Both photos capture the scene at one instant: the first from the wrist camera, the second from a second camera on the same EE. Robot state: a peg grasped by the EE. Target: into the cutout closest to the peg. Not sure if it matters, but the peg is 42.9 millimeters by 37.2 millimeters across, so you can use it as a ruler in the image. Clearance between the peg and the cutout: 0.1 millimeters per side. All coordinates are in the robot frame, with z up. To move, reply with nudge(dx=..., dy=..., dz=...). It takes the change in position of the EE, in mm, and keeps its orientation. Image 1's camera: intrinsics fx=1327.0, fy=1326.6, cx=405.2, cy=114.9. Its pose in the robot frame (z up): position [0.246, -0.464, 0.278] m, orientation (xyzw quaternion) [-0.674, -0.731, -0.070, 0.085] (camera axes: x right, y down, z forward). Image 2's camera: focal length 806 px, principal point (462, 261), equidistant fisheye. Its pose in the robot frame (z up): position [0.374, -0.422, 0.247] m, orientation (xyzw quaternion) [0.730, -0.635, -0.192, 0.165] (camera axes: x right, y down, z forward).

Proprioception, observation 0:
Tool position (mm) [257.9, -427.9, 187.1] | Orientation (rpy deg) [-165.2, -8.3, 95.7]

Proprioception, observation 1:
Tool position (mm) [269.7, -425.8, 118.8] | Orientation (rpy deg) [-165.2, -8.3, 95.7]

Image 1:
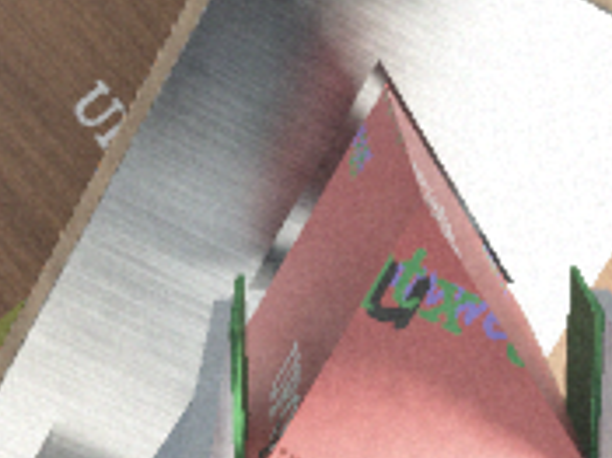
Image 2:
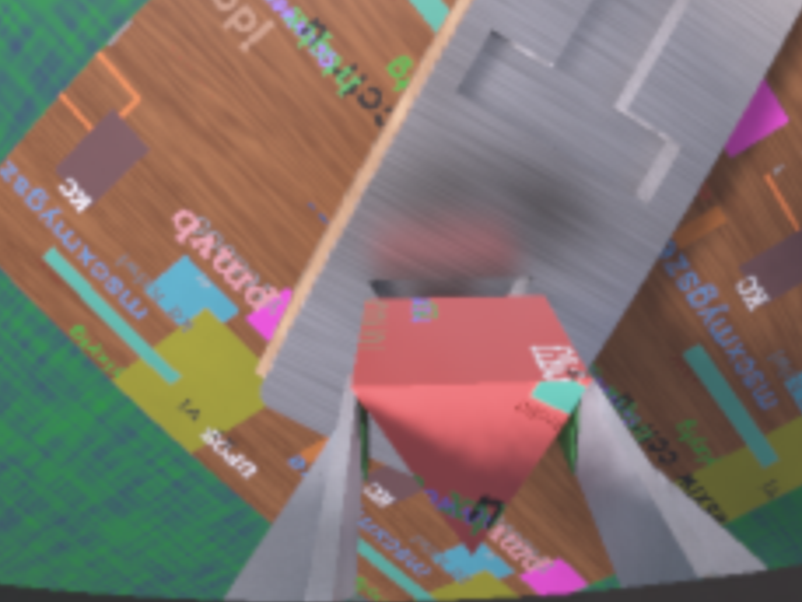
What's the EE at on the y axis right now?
-425.8 mm
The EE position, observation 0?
[257.9, -427.9, 187.1]
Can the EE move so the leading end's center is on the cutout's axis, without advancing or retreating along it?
nudge(dx=0.0, dy=0.0, dz=0.0)
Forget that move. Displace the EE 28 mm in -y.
nudge(dx=0.0, dy=-28.0, dz=0.0)
